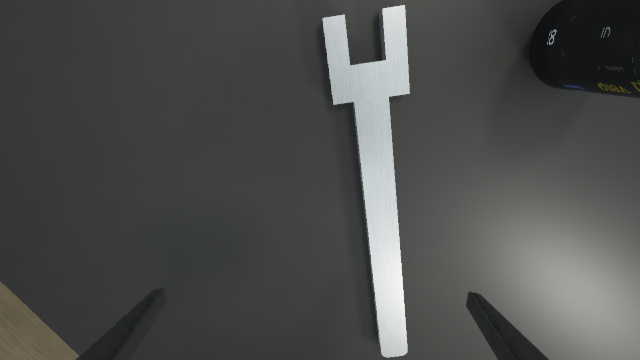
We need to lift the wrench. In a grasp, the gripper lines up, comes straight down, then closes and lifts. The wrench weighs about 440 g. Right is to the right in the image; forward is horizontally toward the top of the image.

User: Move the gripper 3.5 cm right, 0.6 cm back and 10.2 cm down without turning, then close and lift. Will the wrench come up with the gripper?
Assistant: Yes

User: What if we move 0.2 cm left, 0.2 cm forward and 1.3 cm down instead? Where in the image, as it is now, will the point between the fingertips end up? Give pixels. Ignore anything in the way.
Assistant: (310, 269)

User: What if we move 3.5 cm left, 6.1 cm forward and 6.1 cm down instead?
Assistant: (238, 89)

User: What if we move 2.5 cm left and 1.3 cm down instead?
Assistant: (249, 273)
